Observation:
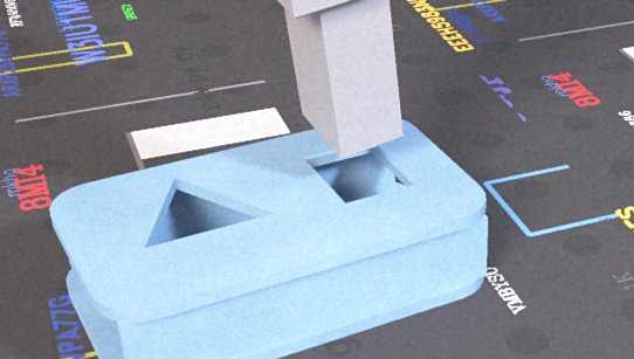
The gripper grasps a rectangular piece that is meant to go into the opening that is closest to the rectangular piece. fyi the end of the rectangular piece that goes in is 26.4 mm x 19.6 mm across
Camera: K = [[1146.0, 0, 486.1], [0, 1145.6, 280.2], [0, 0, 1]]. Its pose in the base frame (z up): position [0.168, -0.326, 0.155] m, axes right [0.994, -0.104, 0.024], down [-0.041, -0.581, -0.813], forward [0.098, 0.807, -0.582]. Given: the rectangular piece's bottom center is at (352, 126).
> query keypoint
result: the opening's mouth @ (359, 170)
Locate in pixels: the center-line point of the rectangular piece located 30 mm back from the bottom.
(339, 36)
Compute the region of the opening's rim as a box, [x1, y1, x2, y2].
[306, 141, 414, 201]
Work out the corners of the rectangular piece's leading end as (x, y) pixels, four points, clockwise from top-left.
(305, 116), (360, 96), (400, 137), (342, 158)
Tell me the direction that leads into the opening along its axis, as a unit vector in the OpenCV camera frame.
[-0.02, 0.81, 0.58]
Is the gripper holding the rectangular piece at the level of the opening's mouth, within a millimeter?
No
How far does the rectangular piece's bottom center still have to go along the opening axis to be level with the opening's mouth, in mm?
12.9 mm
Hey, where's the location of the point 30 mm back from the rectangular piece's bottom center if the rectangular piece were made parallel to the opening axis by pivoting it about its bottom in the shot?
(347, 29)
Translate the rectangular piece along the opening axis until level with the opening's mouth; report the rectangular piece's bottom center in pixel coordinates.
(354, 165)
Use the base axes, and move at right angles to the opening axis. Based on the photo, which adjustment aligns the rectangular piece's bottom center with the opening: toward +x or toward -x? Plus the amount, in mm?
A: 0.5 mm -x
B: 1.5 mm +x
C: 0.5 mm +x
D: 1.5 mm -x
B
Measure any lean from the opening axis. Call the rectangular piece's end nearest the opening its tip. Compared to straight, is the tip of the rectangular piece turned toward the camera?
No
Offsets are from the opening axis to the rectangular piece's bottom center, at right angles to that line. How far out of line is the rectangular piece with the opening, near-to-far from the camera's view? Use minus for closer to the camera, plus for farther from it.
+3.0 mm
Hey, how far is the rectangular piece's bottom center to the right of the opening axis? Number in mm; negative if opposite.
-1.4
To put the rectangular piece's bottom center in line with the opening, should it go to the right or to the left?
Right
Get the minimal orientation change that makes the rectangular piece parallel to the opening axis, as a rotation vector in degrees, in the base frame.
[-7, 4, 0]
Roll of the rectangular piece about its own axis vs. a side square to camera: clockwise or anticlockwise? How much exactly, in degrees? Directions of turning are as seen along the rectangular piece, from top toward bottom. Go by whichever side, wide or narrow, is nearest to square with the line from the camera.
Anticlockwise, 21.8 deg
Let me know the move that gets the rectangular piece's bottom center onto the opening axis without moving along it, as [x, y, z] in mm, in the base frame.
[1.5, -3.0, 0.0]
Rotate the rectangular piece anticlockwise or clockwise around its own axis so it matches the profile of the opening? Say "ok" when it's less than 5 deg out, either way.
ok
